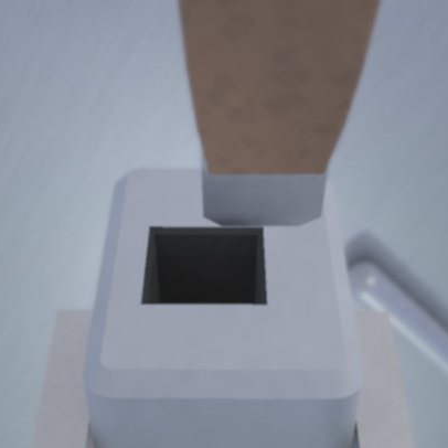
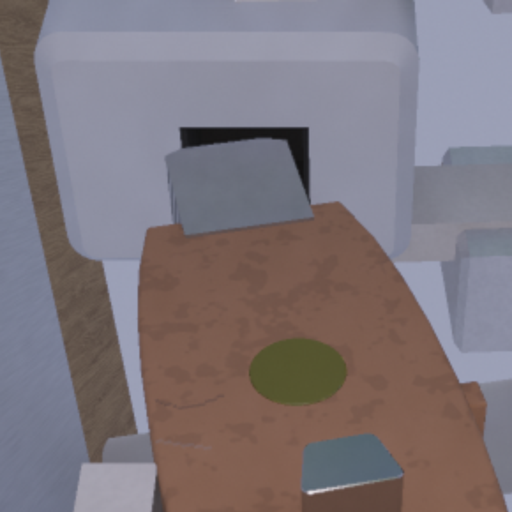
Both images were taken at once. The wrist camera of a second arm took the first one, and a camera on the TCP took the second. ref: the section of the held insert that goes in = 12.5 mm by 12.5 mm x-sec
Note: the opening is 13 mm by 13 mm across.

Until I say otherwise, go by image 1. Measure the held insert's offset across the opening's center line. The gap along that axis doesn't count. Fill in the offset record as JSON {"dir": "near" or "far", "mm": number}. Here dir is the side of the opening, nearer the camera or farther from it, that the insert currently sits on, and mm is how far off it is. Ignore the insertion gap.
{"dir": "far", "mm": 2}
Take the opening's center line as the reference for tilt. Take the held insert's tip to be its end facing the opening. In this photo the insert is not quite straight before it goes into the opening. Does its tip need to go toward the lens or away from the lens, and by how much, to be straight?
Toward the lens, 13.1°
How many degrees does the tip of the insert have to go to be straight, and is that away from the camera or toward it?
13.1°, toward the camera
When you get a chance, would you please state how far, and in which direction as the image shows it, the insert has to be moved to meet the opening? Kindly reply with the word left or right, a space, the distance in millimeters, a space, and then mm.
left 6 mm
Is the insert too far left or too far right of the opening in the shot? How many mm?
Right, 6 mm
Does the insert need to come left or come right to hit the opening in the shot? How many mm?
Left, 6 mm
